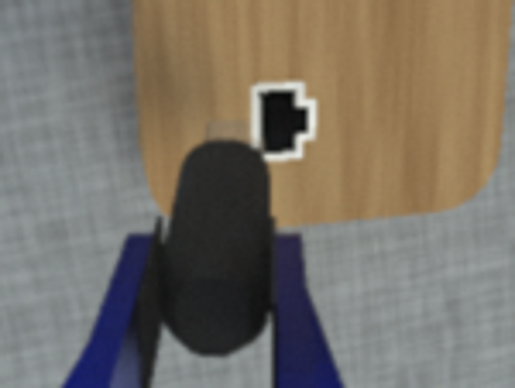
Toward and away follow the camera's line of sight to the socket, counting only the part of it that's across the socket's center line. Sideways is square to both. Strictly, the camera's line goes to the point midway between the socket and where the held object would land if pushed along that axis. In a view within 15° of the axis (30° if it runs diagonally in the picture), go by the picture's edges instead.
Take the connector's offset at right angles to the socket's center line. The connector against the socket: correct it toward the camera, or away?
away
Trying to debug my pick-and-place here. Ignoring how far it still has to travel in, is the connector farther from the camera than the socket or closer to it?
Closer
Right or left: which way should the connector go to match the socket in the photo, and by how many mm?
Right, 9.6 mm
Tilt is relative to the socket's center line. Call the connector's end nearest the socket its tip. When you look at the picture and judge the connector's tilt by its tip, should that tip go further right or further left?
The tip should go further left.
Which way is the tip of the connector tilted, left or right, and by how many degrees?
Right, 11.1 degrees
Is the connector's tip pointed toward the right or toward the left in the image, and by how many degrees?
Toward the right, 11.1°
